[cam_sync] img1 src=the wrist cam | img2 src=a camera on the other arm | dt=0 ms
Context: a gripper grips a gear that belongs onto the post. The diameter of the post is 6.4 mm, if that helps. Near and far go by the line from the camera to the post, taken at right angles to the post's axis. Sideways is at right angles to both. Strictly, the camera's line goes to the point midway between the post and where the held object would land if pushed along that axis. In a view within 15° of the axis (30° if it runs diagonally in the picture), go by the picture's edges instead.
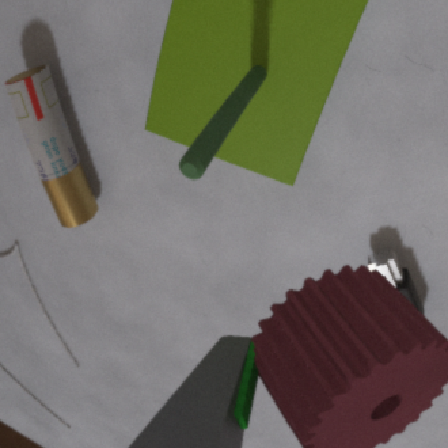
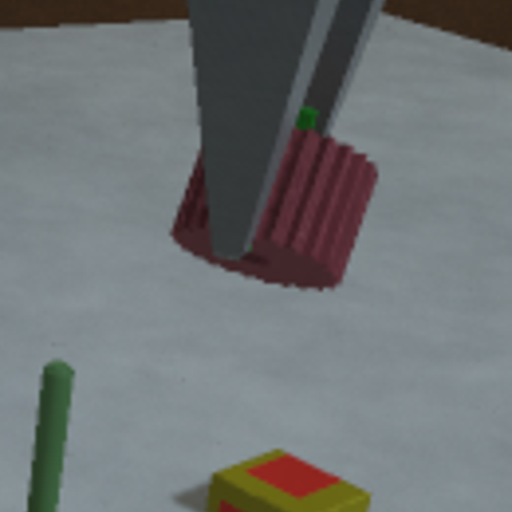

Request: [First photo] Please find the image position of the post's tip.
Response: (189, 170)
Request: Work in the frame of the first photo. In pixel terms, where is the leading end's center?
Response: (324, 328)
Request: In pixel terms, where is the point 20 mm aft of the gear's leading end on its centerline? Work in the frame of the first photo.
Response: (376, 395)
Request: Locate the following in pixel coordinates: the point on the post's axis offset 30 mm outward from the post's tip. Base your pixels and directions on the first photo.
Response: (135, 256)
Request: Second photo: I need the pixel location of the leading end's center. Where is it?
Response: (254, 258)
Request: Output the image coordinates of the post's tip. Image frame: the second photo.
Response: (59, 364)
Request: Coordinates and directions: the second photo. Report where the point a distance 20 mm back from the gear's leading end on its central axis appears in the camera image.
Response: (285, 168)
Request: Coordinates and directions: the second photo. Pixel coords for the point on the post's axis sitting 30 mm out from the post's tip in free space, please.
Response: (75, 224)
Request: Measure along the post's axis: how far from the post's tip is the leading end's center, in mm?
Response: 19.3 mm
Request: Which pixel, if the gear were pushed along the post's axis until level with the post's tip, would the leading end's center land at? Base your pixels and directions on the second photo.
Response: (239, 344)
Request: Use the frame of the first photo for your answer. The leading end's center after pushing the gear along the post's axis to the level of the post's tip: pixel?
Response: (331, 270)
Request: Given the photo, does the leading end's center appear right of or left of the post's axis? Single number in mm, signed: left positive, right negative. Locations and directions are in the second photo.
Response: -35.3
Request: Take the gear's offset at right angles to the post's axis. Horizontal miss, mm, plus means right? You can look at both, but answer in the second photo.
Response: 35.3 mm
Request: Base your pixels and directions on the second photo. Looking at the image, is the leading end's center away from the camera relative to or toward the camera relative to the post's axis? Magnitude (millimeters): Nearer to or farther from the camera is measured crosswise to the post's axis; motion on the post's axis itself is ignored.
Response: Away, 22.8 mm
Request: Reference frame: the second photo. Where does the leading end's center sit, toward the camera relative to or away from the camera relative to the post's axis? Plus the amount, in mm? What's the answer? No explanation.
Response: Away, 22.8 mm
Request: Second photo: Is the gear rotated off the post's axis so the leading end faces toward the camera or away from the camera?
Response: Toward
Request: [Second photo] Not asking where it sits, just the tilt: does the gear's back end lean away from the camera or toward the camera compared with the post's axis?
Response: Away
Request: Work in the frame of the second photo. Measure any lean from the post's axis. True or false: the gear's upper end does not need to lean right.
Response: true
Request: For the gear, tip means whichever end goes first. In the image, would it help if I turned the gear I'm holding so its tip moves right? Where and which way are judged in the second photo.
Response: Yes
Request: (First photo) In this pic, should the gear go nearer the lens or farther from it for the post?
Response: Nearer
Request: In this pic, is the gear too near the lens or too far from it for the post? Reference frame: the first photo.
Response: Too far
